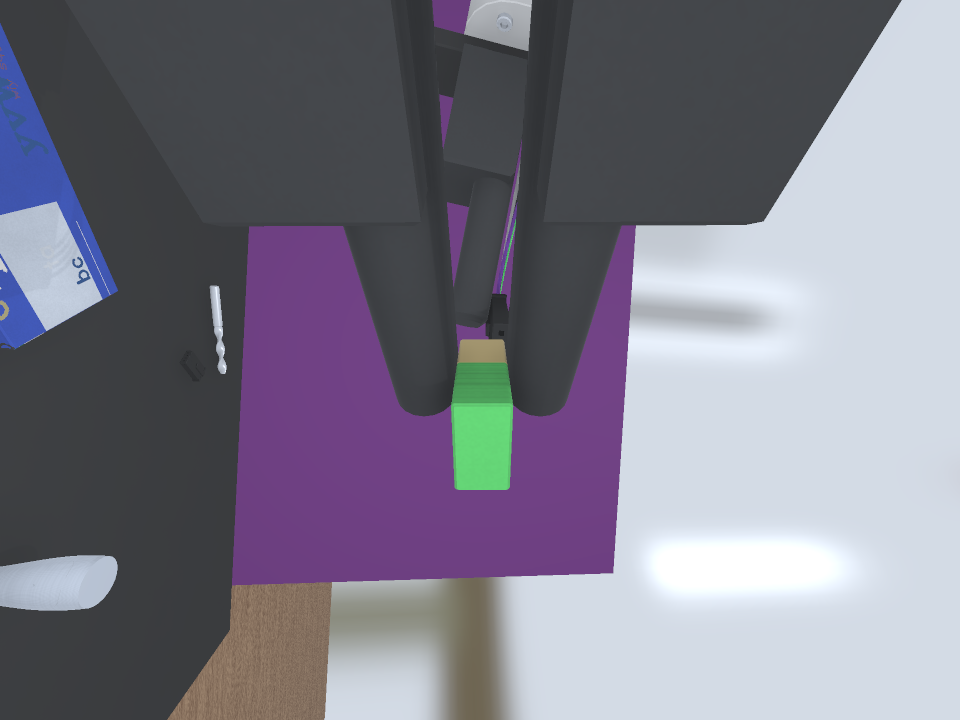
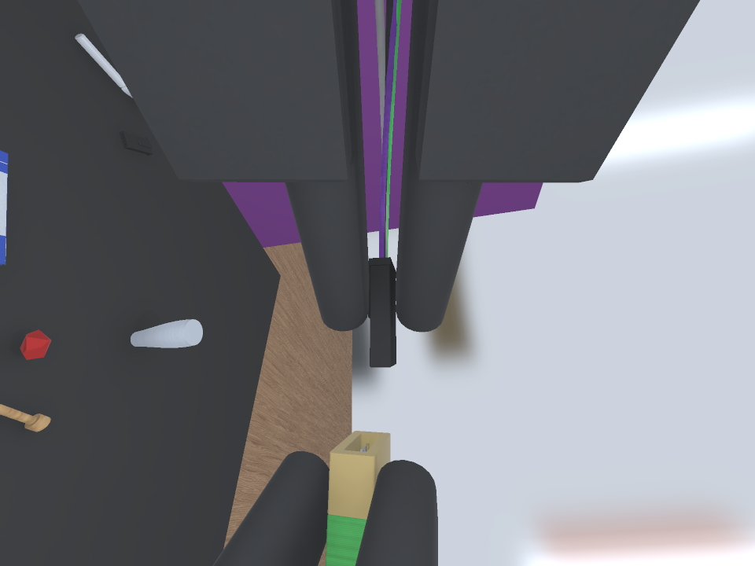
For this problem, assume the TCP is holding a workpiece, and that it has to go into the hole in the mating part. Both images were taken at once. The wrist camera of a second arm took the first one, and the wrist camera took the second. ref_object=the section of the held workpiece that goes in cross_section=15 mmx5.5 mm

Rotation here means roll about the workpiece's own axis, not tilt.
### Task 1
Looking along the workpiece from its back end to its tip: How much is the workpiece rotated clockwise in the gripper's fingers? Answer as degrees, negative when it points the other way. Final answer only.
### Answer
+8
